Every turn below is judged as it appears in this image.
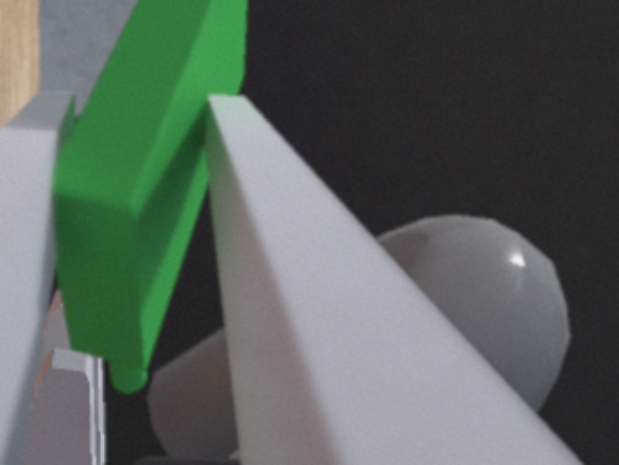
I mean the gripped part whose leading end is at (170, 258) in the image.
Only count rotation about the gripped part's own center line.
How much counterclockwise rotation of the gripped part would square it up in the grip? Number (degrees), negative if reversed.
17

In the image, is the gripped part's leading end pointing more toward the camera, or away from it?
away

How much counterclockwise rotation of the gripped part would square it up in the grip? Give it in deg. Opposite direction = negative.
17
